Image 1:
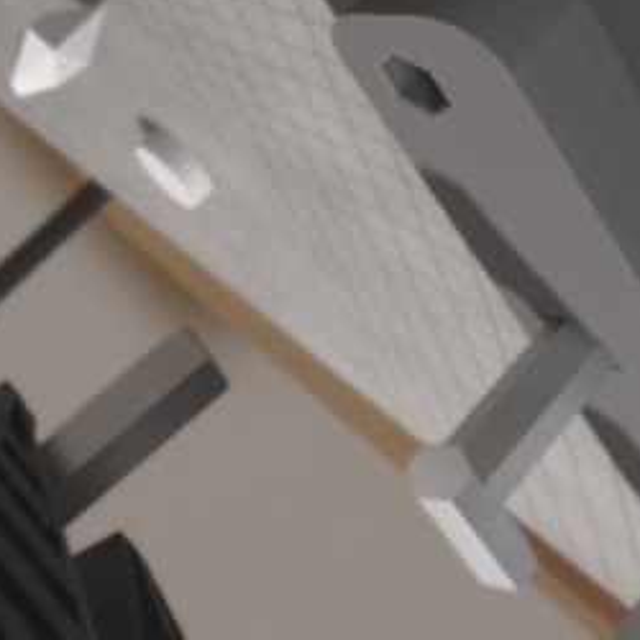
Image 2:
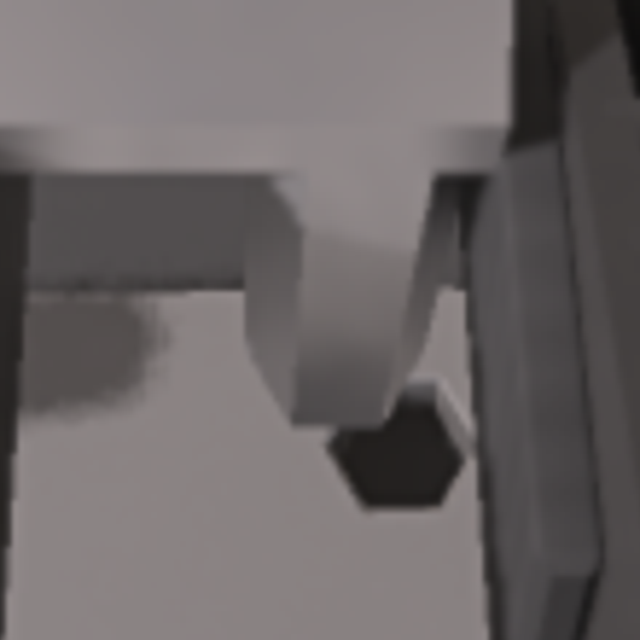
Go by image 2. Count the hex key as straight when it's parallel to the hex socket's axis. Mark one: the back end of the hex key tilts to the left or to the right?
right

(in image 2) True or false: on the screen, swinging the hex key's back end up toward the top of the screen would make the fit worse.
True

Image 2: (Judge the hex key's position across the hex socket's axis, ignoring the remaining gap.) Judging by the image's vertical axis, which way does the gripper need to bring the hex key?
Up

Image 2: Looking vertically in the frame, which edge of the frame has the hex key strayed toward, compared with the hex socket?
The bottom edge

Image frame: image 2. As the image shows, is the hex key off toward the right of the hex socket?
No

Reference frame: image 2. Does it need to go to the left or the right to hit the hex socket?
right

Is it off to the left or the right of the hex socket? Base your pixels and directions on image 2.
left
